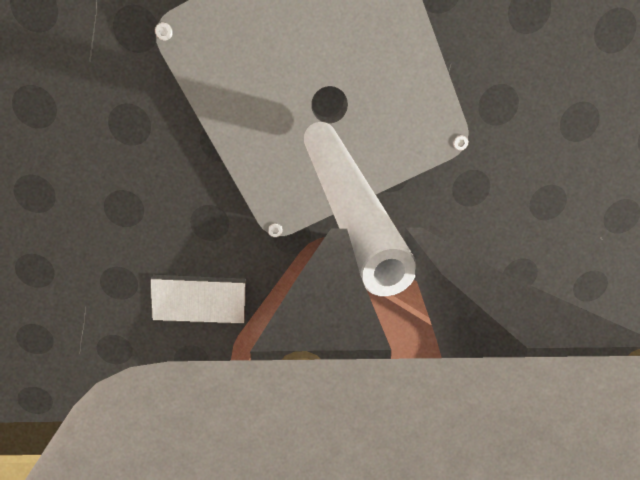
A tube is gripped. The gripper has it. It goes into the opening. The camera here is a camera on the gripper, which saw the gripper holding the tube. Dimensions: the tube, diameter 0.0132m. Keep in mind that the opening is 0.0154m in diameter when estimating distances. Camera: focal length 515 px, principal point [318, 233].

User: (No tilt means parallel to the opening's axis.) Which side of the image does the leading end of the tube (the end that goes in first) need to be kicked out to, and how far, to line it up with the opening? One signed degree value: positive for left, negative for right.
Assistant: -6°
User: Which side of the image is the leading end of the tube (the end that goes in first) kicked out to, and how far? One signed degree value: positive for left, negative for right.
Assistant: 6°
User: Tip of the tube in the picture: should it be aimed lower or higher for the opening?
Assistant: lower
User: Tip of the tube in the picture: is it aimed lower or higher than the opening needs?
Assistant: higher
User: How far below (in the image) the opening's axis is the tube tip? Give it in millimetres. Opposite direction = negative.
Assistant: 11
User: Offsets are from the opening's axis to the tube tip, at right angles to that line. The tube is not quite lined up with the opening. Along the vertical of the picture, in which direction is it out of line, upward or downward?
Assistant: Downward
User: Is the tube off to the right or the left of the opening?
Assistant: It's off to the left.
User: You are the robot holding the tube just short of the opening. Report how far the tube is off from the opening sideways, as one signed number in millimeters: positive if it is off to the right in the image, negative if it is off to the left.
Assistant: -5 mm
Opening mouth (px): [329, 105]
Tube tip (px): [320, 138]
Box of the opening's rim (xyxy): [311, 86, 347, 123]
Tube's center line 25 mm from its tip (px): [330, 158]
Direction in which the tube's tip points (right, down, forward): [-0.15, -0.46, 0.88]
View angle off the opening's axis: 10 degrees
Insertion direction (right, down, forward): [-0.05, -0.38, 0.92]
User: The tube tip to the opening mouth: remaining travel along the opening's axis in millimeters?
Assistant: Hard to tell from nearly end-on: roughly 1 to 24 mm. A look from the side would help.
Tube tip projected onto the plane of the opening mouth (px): [318, 131]
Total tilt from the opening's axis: 8 degrees
